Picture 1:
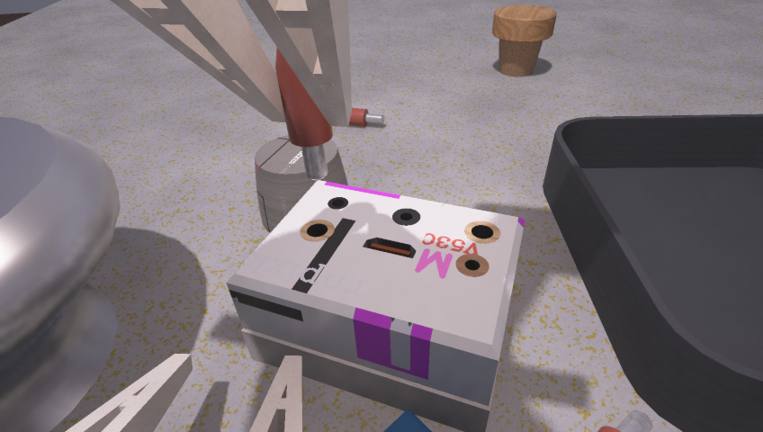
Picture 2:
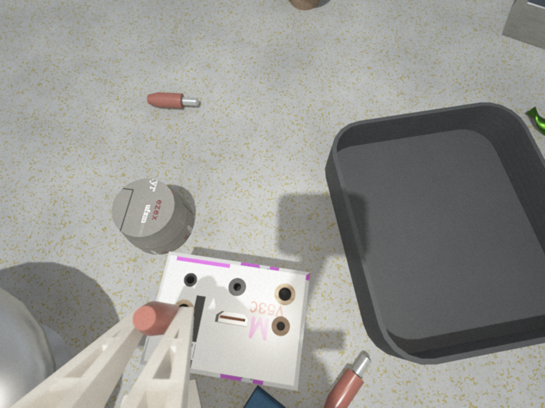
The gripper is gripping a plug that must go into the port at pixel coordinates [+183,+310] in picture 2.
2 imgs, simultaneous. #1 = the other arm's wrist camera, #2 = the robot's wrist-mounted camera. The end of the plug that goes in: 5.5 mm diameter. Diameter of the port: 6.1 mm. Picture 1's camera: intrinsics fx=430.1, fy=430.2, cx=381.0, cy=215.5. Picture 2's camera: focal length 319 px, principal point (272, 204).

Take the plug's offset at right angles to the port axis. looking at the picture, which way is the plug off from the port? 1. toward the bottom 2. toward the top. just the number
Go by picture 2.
1
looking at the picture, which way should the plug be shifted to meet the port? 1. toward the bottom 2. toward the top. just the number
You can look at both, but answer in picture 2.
2
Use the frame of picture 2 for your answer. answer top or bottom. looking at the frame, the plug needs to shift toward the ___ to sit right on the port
top
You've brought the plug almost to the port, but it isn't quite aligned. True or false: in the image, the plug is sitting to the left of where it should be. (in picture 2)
False
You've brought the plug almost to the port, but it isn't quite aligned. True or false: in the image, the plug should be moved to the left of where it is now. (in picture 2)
True
